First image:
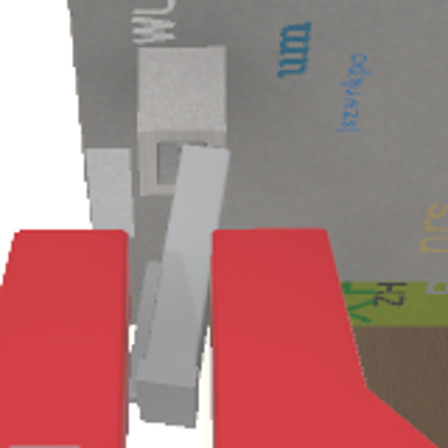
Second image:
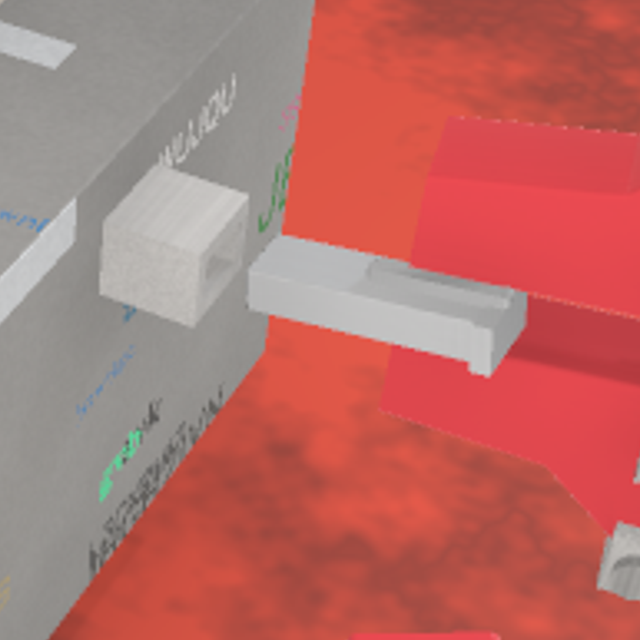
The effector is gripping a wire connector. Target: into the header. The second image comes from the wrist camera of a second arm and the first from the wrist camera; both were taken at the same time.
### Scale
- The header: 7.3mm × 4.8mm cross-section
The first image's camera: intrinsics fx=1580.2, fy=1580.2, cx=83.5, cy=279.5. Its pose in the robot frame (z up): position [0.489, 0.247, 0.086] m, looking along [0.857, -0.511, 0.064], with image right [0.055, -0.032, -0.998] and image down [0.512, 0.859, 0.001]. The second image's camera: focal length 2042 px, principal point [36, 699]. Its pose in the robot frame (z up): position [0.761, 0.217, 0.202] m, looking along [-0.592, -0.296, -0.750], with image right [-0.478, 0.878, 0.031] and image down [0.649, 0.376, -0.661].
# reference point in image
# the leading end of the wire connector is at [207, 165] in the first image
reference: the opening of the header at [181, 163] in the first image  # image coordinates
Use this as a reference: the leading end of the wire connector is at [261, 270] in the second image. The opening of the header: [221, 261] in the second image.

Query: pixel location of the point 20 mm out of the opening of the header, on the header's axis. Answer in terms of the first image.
[181, 347]
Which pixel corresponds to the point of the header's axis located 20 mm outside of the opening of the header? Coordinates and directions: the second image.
[422, 330]
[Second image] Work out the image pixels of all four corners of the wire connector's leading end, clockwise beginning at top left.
[276, 231], [277, 271], [245, 310], [243, 269]
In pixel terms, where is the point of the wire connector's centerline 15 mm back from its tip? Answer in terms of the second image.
[409, 304]
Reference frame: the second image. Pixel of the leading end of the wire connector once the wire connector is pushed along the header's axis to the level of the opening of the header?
[235, 262]
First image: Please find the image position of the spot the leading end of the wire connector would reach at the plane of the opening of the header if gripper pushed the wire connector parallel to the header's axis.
[206, 141]
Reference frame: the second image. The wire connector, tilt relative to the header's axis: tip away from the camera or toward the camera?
Away
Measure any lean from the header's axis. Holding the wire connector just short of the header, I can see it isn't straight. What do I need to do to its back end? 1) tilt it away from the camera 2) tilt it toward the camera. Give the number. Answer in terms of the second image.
1
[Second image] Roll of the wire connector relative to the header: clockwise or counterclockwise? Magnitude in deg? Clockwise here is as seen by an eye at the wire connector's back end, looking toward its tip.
0.3° counterclockwise
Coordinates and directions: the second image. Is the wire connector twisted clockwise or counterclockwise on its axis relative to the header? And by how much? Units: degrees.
0.3° counterclockwise
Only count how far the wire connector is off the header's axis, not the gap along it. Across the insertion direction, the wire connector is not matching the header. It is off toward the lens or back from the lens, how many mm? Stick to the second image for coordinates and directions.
Back from the lens, 4 mm.
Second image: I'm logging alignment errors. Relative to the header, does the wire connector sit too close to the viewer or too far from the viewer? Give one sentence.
It sits too far from the viewer.
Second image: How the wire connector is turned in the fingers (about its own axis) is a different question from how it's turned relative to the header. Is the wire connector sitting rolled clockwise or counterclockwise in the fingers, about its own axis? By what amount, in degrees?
0.5° counterclockwise
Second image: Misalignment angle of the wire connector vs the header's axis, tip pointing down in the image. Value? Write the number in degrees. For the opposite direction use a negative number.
5.5
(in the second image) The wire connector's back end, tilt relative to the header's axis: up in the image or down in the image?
Up
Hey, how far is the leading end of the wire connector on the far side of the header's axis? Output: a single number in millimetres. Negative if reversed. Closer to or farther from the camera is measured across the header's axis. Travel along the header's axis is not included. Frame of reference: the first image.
-4
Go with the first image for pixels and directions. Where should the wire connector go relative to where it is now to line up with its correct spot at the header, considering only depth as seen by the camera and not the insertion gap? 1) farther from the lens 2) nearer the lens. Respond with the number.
1
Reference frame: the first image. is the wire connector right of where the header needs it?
yes
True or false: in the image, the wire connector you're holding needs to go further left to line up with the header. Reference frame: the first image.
True
